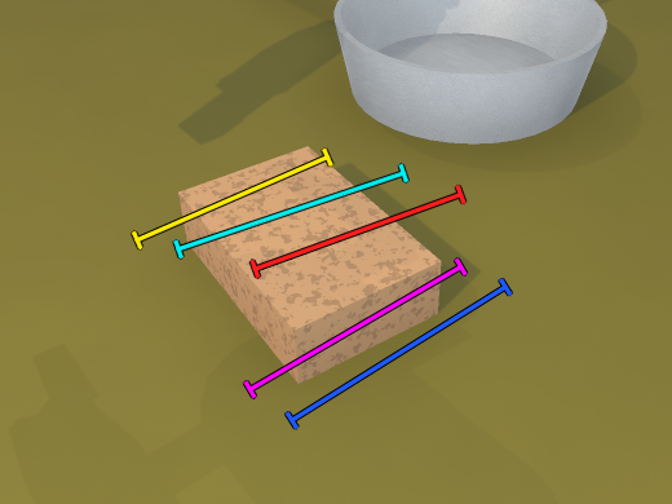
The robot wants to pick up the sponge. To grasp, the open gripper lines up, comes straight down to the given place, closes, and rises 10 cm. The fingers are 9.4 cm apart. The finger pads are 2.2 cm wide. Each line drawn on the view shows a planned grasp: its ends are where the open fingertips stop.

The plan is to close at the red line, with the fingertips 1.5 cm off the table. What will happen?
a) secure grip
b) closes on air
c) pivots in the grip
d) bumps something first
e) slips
d
